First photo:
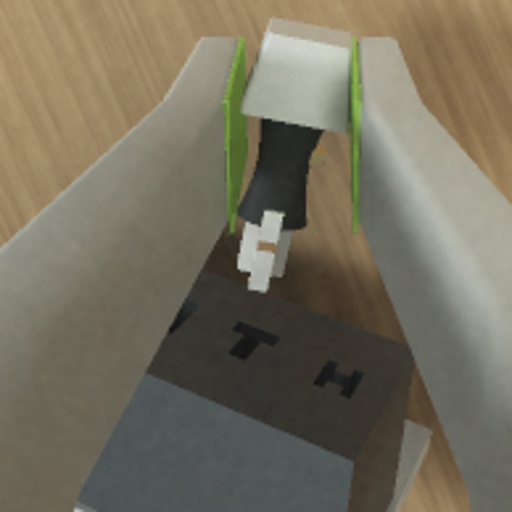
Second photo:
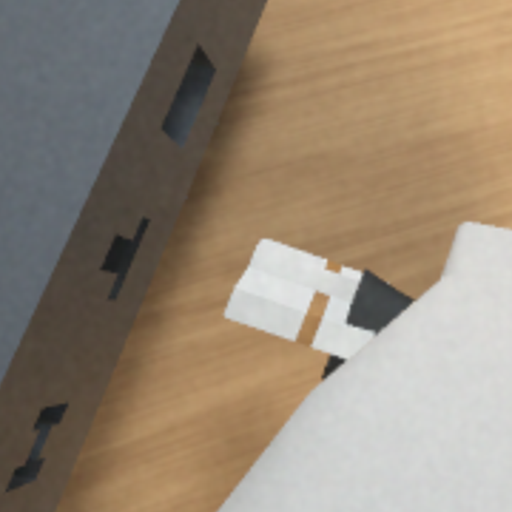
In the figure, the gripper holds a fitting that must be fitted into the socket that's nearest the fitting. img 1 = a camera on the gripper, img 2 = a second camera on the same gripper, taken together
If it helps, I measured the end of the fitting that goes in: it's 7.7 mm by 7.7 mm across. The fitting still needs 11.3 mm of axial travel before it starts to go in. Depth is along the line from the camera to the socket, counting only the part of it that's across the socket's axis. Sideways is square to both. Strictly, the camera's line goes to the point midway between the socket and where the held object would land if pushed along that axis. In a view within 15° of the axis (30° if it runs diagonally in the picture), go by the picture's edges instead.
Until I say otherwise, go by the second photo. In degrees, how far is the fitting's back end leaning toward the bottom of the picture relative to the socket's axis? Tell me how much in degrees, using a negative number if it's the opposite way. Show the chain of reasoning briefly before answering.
Tip at [239, 286]
10 mm back along its center line: [333, 319]
If it were straight, that would be at [336, 311]
The difference has a component of 7.9 px toward the bottom of the picture
At about 10.87 px/mm, that's 7.9 / 10.87 = 0.7 mm
Its back end leans asin(0.7 / 10) = 4° that way, so its tip points toward the top of the picture
So: 4
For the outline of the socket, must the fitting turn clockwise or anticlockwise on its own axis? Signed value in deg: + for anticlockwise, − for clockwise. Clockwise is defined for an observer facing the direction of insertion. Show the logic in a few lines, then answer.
Across its tip, its midline runs from [224, 322] to [253, 250]
Matched to the socket, that would run from [221, 325] to [256, 247]
So it's rolled about 24° anticlockwise
So: -24
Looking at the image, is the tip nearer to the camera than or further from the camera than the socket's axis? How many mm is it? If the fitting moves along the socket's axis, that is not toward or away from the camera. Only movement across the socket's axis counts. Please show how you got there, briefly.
The second photo: tip at [239, 286], socket at [121, 255]
The first photo: tip at [258, 277], socket at [248, 342]
Let g be the gap along the axis, d the offset away from the second photo's camera, and s the offset downward in the second photo
s ≈ -0.1 mm
In the second photo it looks 11.4 mm out along the axis: 0.95 g + 0.3 d = 11.4
In the first photo it looks 0.7 mm across the axis (right is positive): 0.43 d + 0.9 s = 0.7
Solving: g = 11.4 mm, d = 1.8 mm
So: further, 1.8 mm
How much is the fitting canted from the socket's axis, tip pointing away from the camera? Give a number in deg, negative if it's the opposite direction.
-5
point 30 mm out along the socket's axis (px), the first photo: [263, 181]
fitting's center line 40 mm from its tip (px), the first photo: [307, 49]
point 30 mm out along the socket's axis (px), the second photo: [419, 334]
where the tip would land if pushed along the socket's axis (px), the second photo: [127, 256]
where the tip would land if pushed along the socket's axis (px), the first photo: [253, 336]
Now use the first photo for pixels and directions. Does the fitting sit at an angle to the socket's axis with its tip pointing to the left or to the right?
left
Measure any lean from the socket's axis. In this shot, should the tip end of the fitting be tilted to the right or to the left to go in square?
It should be tilted to the right.
